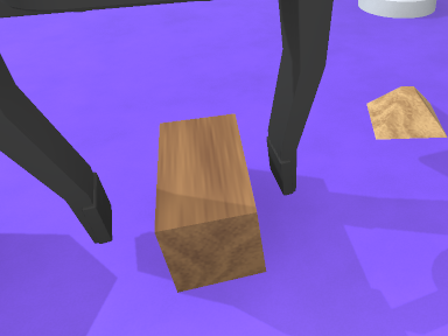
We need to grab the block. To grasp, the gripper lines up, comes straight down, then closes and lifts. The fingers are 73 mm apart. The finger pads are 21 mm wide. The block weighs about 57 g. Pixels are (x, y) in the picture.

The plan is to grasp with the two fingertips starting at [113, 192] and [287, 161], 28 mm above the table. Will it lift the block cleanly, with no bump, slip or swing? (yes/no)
yes
